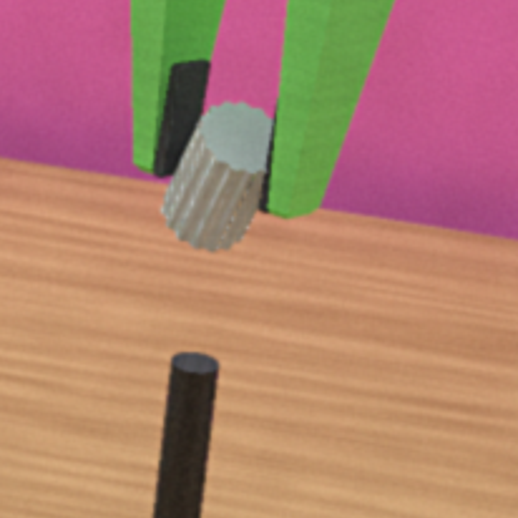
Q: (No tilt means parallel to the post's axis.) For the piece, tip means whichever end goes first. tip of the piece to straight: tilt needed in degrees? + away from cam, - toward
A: -28°
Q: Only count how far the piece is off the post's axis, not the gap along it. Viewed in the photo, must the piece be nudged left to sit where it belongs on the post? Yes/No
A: No
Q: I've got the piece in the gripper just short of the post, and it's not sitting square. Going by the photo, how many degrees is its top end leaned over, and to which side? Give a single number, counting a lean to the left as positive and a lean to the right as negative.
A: -13°
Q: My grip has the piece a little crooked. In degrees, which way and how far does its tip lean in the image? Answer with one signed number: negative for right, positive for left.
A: 13°
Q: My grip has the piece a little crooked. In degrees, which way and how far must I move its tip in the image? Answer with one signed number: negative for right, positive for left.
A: -13°
